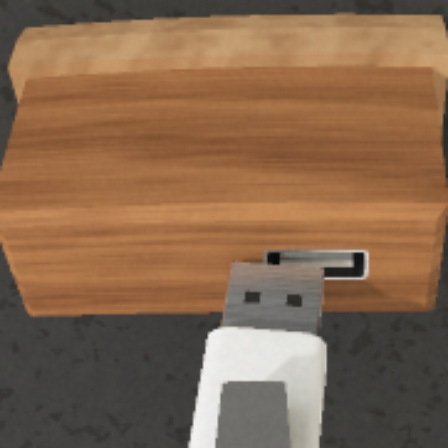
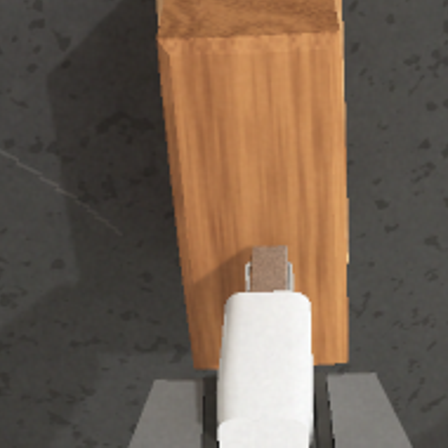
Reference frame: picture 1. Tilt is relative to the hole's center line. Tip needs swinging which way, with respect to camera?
Away from the camera.

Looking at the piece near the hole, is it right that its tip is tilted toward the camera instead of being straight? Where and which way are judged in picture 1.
Yes

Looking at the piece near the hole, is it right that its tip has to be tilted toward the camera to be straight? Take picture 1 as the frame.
No

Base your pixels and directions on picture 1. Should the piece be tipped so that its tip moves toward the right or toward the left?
Its tip should move toward the left.

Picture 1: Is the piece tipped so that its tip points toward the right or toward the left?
Its tip points toward the right.

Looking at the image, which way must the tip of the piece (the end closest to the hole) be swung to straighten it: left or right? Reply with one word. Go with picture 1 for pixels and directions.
left

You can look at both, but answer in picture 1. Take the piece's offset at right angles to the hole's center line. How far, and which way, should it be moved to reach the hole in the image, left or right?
4.9 mm right
